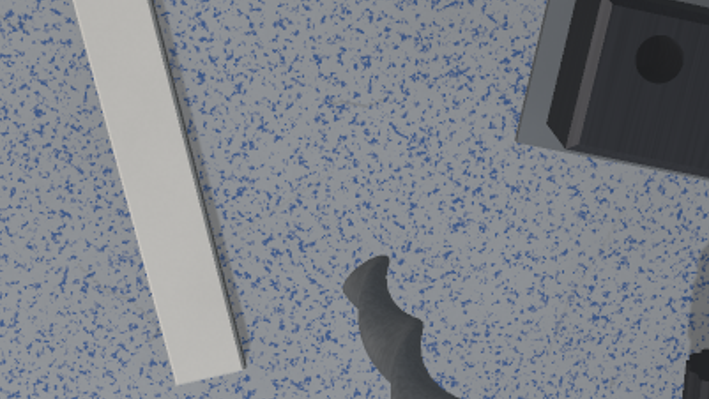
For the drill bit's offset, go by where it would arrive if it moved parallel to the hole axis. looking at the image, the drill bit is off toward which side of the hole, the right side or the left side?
the left side
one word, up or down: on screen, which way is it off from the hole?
down
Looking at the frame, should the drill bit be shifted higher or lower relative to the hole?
Higher
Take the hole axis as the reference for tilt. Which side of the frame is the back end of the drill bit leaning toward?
Right
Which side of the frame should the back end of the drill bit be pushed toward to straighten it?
Left
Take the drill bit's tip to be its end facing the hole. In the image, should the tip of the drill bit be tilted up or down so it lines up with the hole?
down
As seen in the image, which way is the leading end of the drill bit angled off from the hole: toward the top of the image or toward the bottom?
top
